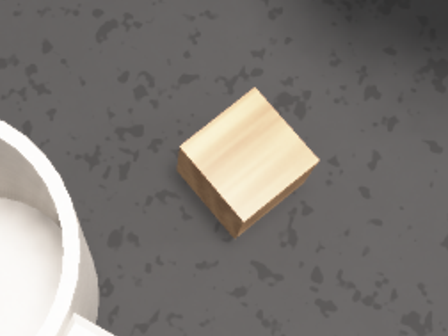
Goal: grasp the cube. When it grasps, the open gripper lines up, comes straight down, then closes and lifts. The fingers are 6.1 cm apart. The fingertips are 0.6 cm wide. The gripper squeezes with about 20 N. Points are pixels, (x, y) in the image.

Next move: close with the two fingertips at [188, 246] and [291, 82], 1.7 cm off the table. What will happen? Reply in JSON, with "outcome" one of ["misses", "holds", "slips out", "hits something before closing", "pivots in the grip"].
{"outcome": "holds"}
